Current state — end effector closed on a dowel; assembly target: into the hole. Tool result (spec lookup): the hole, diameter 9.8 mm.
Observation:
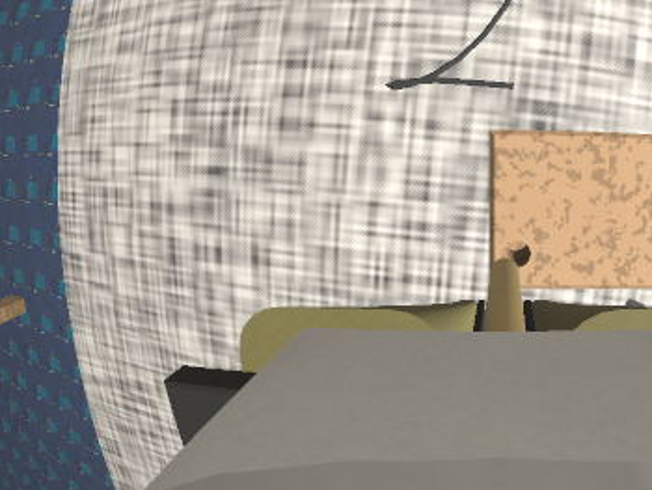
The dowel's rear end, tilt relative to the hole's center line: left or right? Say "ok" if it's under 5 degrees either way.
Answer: ok
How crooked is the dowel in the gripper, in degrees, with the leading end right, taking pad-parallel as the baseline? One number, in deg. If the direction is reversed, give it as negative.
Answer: 0
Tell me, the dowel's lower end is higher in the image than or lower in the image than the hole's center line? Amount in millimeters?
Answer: 1.0 mm higher
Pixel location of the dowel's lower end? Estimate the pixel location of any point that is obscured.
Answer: [504, 271]
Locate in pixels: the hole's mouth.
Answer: [517, 254]
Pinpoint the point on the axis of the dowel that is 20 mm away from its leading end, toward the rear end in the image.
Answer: [504, 290]
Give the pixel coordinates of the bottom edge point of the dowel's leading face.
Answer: [504, 283]
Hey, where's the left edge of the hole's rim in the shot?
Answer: [503, 254]
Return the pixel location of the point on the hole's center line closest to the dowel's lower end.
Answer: [519, 274]
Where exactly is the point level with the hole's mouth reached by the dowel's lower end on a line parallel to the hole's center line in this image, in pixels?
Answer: [504, 251]
